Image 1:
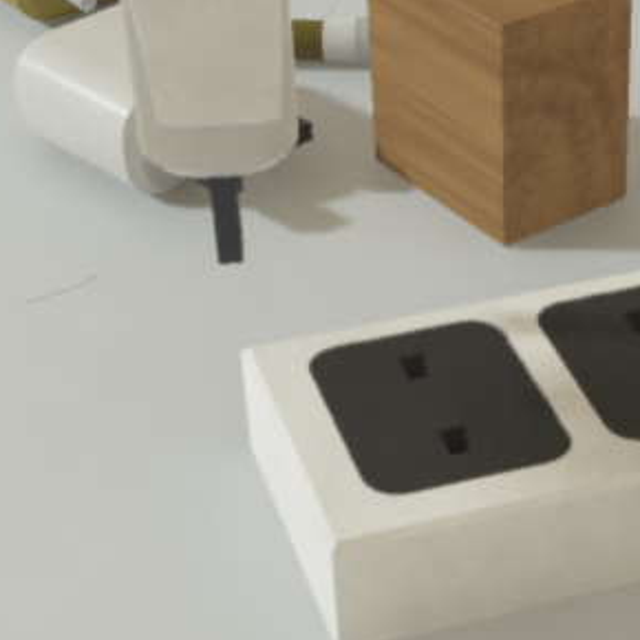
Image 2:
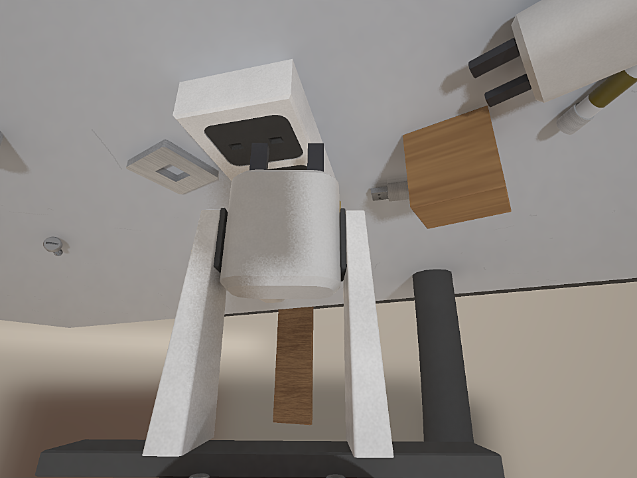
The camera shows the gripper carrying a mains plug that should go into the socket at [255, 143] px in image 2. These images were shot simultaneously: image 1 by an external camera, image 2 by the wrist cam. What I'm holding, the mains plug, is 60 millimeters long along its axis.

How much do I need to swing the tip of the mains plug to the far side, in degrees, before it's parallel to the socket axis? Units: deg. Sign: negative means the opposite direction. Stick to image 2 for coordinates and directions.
0
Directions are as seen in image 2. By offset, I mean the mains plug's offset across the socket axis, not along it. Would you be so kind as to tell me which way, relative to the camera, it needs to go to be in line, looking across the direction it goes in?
Away from the camera
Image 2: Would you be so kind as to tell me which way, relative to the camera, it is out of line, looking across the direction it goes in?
Toward the camera
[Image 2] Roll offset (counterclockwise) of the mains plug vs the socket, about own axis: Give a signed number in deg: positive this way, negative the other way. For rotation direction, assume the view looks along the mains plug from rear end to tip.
-13
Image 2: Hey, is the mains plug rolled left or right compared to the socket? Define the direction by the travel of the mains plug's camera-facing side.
Right
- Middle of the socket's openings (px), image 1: (436, 402)
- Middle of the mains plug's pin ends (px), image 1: (231, 219)
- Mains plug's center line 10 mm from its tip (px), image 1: (225, 165)
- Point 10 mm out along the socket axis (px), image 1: (434, 351)
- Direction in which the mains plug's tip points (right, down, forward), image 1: [-0.01, 0.79, 0.61]
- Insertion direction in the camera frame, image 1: [-0.01, 0.79, 0.61]
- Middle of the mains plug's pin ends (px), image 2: (288, 145)
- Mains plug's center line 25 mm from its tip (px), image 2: (285, 200)
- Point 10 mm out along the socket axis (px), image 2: (254, 159)
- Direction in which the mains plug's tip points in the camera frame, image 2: [0.01, -0.93, 0.37]
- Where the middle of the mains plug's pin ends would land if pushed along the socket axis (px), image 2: (290, 97)
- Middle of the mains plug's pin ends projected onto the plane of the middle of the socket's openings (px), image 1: (244, 345)
